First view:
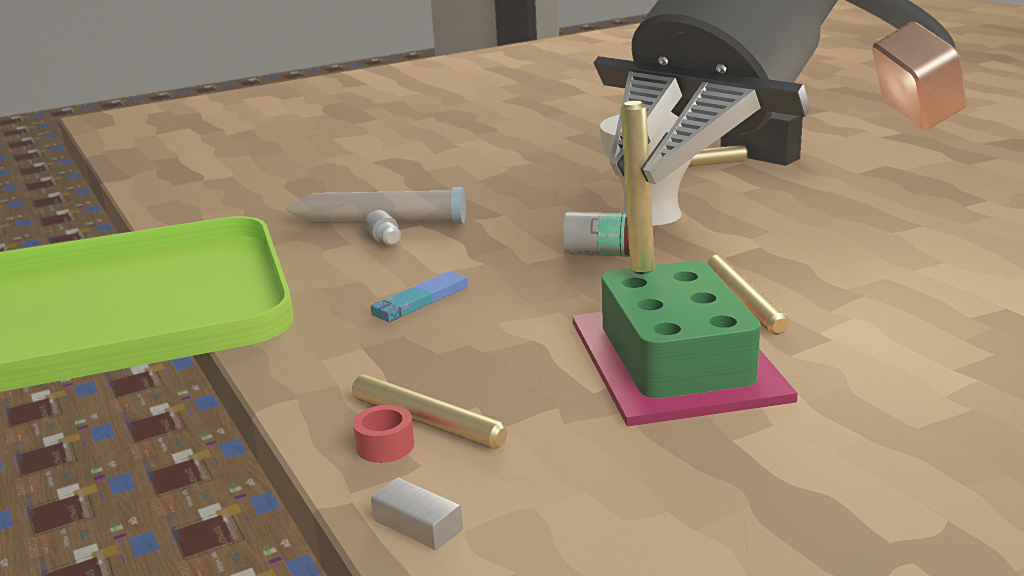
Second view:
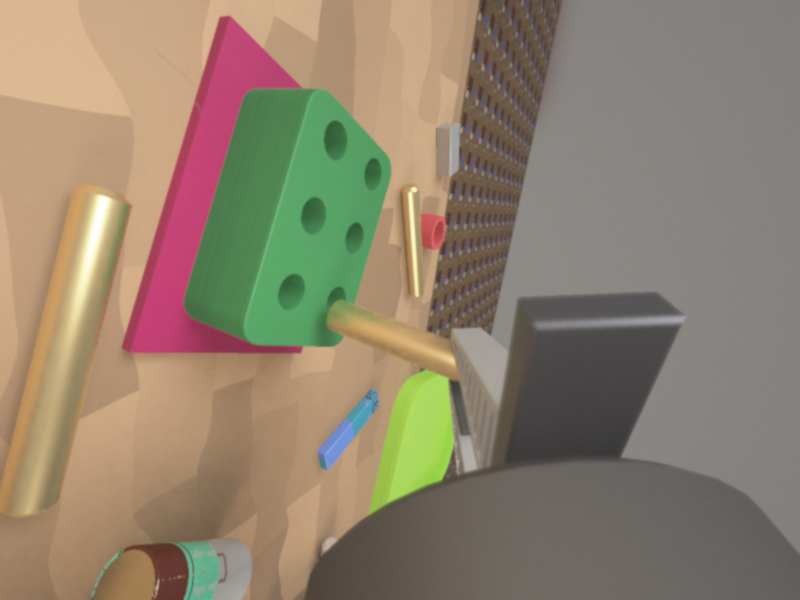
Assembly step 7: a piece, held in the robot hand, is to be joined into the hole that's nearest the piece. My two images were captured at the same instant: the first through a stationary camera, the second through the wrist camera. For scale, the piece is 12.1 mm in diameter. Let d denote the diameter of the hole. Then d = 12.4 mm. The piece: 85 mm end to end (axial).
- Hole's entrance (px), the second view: (336, 301)

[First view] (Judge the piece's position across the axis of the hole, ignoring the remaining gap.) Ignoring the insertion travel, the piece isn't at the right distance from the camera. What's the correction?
Bring it closer to the camera.

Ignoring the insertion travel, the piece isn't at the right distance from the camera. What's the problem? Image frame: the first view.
It's too far from the camera.
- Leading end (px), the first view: (642, 271)

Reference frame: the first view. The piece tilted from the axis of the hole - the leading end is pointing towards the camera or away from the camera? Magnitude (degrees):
Towards, 2.2 deg

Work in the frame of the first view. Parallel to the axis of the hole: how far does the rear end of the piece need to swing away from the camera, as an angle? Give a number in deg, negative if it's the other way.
-2.2
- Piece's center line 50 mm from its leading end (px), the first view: (637, 174)

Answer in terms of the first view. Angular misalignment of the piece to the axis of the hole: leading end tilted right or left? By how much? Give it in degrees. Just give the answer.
Right, 3.0 deg
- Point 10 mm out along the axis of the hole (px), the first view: (634, 264)
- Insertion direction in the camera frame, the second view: [-0.87, -0.24, 0.43]
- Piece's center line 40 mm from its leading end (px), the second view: (427, 350)
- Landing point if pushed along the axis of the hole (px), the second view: (325, 311)
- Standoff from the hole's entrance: 4 mm
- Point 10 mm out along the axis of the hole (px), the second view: (357, 308)
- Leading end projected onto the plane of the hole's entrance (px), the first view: (642, 277)
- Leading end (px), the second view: (332, 313)
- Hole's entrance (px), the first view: (634, 282)
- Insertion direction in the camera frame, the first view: [0.05, 0.91, 0.41]

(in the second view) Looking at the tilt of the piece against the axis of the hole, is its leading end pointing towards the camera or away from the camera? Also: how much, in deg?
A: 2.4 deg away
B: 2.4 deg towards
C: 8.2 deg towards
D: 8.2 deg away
B

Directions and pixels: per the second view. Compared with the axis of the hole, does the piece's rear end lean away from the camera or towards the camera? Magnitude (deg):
Away, 2.4 deg

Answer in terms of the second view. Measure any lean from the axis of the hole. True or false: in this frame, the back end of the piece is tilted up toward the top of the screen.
False

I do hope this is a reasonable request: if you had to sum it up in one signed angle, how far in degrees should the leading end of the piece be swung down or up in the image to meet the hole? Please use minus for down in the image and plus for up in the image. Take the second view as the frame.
-2.8°

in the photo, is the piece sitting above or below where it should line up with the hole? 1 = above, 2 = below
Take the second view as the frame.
2

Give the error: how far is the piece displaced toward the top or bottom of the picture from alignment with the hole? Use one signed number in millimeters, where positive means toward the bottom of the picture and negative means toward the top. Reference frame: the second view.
+5 mm
